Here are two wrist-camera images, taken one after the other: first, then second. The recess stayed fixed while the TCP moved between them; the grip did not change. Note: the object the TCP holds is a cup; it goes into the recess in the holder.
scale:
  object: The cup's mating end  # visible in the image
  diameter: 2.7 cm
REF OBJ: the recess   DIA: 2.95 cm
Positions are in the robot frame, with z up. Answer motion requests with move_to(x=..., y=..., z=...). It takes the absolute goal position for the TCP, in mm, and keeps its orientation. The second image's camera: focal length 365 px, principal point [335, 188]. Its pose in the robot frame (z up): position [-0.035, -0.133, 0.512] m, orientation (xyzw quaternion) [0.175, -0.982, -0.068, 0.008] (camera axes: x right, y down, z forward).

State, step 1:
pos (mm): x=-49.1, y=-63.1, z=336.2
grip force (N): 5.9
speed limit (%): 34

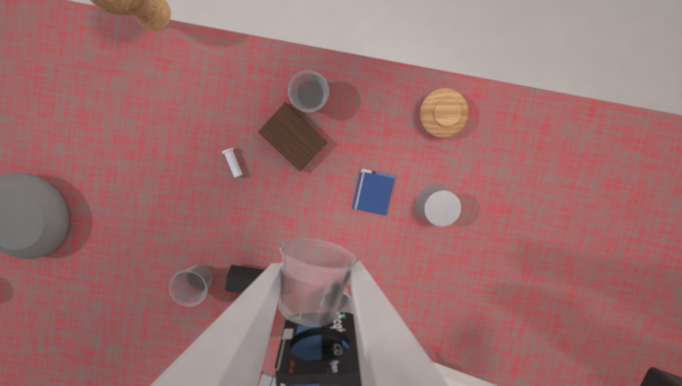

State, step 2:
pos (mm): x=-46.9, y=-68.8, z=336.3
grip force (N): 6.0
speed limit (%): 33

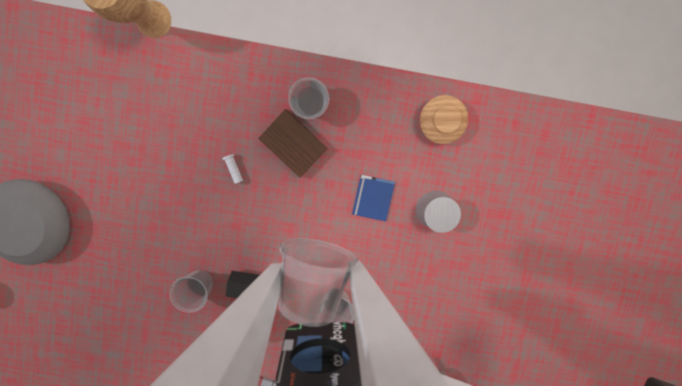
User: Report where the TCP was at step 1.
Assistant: x=-49.1, y=-63.1, z=336.2

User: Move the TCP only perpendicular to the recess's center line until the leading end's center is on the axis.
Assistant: move_to(x=-52.1, y=-70.9, z=334.6)
